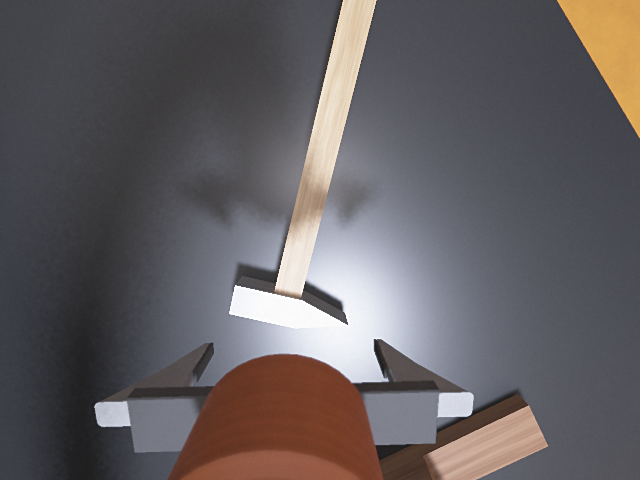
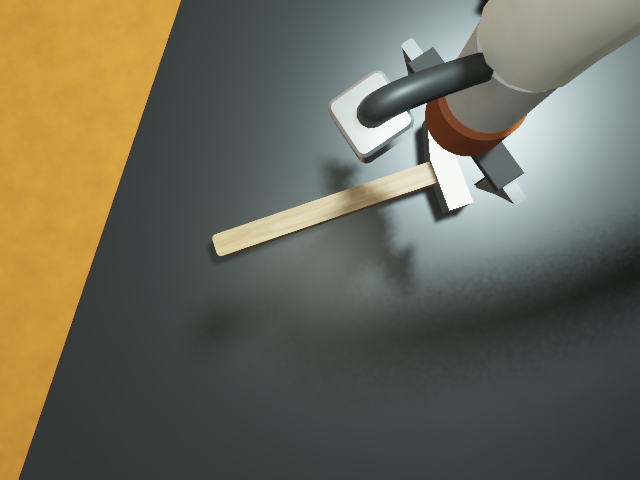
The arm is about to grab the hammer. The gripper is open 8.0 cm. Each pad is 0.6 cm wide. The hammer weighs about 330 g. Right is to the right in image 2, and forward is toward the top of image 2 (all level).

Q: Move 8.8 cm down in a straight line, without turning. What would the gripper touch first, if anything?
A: The hammer
